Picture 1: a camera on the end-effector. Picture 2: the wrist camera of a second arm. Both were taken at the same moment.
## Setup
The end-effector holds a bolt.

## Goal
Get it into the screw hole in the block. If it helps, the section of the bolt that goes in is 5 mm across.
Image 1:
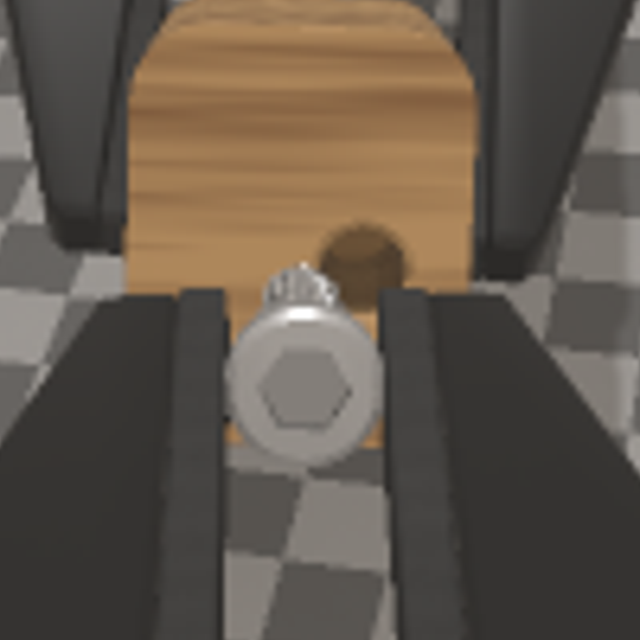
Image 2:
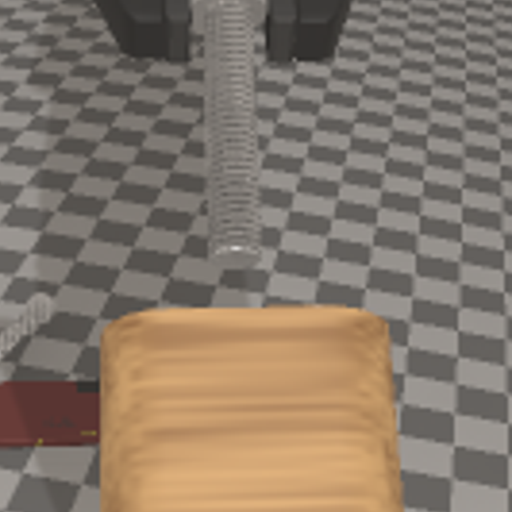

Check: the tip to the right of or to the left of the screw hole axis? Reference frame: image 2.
right

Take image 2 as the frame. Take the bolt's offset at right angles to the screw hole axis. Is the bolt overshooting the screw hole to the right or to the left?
right

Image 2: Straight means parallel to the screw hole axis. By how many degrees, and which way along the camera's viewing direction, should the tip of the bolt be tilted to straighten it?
5.1° toward the camera

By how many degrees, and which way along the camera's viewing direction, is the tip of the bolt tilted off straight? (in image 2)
5.1° away from the camera
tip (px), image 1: (300, 305)
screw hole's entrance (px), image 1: (363, 273)
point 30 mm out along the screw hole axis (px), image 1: (382, 389)
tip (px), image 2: (235, 260)
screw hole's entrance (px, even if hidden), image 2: (190, 387)
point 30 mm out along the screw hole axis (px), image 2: (185, 100)
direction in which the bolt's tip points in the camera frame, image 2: [0.03, 0.97, -0.24]
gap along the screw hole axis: 12.1 mm
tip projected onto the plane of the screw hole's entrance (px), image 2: (239, 384)
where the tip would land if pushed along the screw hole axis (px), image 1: (299, 264)
